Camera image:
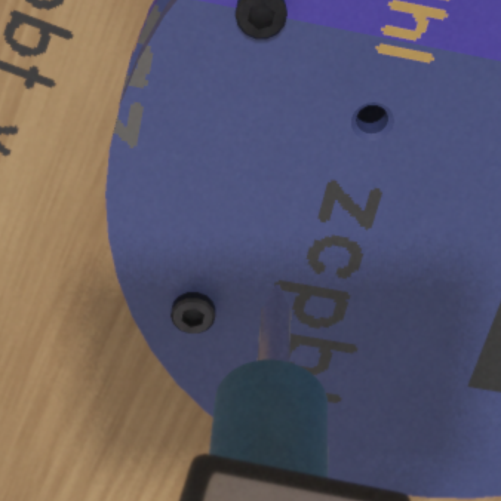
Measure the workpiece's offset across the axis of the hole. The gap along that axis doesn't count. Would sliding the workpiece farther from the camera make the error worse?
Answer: Yes
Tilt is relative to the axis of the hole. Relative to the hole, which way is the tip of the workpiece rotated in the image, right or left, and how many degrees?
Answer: Right, 2 degrees
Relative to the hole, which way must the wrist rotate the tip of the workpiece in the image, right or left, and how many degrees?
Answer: Left, 2 degrees
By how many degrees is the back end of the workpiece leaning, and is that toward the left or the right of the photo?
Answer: 2°, toward the left.
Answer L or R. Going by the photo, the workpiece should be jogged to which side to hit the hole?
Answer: R
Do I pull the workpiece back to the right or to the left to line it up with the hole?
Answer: right
